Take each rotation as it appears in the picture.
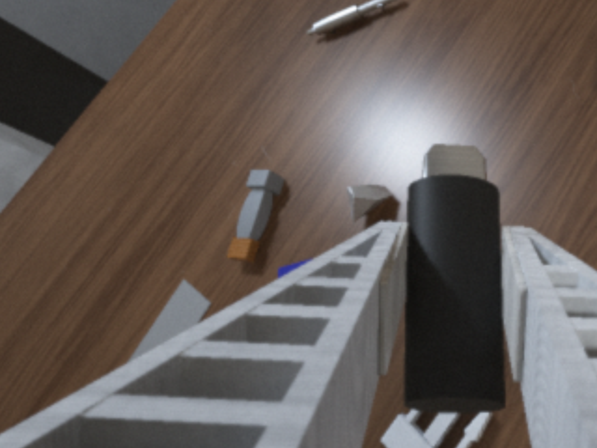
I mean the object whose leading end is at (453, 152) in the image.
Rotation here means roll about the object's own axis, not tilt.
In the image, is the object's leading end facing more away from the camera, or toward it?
away
